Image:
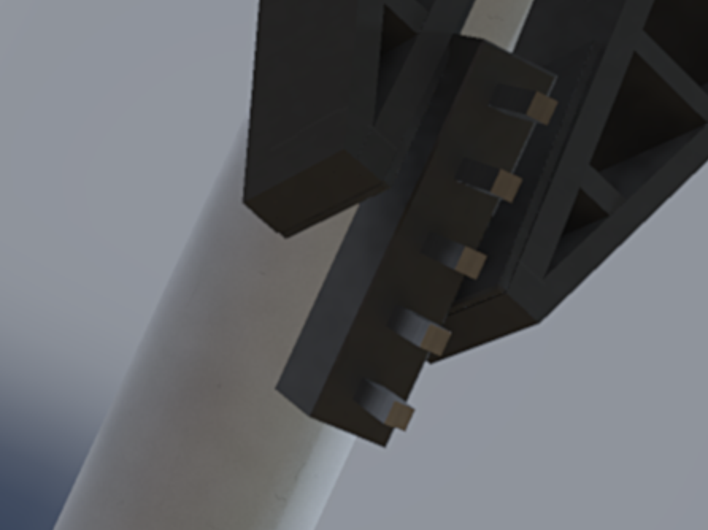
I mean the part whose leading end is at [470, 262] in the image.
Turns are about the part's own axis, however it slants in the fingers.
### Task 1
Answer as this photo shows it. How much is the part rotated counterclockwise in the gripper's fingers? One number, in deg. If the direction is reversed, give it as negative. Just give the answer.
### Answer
15.8
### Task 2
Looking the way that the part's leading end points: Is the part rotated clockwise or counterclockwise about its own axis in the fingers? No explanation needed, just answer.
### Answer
Clockwise
